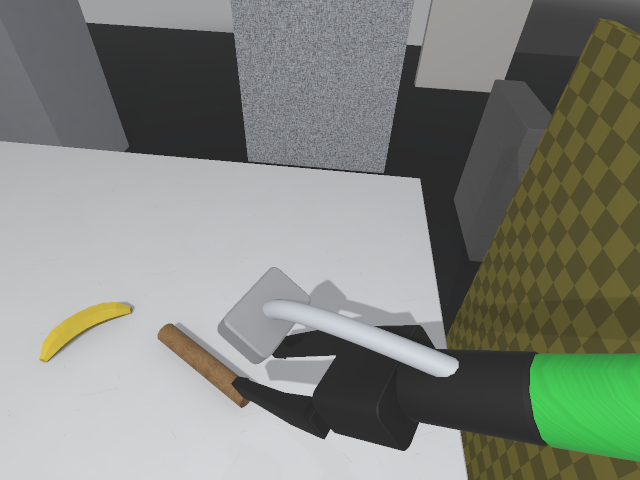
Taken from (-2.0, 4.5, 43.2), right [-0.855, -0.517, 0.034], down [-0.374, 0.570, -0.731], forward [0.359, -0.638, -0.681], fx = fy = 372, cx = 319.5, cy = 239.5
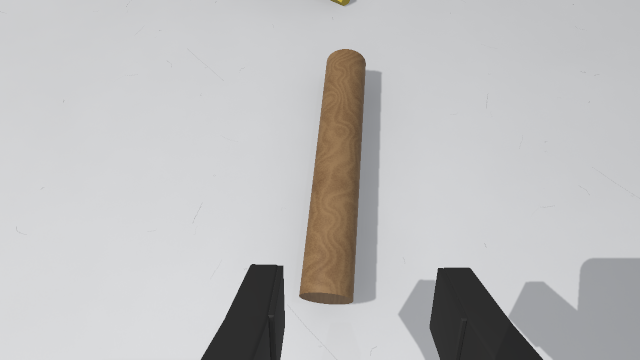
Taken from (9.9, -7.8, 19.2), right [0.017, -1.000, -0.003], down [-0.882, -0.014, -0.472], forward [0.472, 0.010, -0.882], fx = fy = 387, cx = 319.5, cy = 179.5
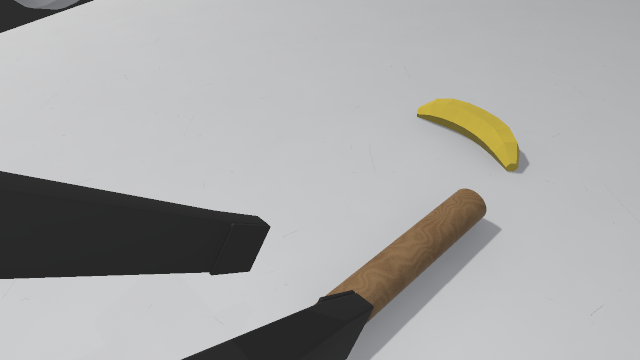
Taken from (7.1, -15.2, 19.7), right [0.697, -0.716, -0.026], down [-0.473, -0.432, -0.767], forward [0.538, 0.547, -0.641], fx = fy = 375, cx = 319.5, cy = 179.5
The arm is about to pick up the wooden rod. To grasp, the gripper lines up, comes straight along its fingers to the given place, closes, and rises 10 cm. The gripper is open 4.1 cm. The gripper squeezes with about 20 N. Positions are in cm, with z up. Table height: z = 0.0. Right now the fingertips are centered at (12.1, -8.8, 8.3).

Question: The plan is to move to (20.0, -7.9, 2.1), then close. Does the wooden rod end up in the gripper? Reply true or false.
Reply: true
